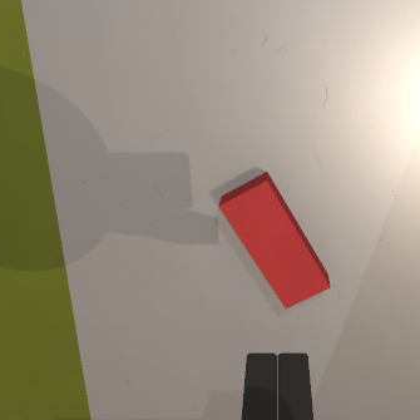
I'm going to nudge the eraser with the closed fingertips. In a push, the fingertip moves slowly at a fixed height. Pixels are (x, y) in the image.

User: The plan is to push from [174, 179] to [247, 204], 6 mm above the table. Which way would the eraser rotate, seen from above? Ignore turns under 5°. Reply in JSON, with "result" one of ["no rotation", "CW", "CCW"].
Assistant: {"result": "CW"}
